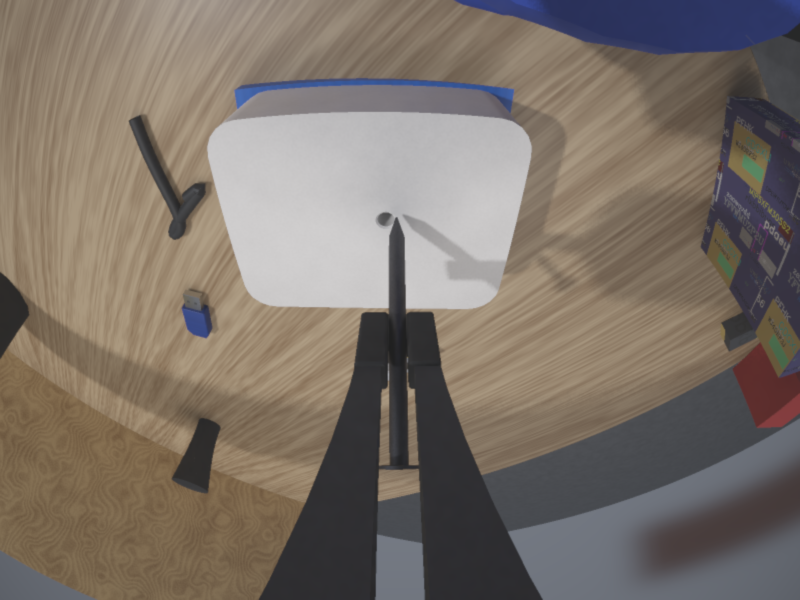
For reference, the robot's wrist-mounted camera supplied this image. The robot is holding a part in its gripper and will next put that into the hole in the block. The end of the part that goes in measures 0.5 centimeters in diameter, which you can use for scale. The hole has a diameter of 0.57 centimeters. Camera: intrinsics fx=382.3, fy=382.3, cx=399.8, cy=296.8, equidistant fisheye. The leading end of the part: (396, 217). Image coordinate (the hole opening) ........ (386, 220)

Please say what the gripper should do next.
Swing the part's rear end 21° toward the camera, pivoting on its tip. Shift the part 0.0035 m left and 0.0031 m away from the camera. Then push it straight in.
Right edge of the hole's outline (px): (394, 220)
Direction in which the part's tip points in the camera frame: [-0.01, -0.91, 0.41]
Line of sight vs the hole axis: 33°
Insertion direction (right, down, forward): [-0.01, -0.71, 0.71]
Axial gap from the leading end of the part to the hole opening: 0.0029 m
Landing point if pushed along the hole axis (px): (396, 213)
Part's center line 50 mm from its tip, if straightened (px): (396, 338)
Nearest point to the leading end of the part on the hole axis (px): (385, 225)
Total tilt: 21°
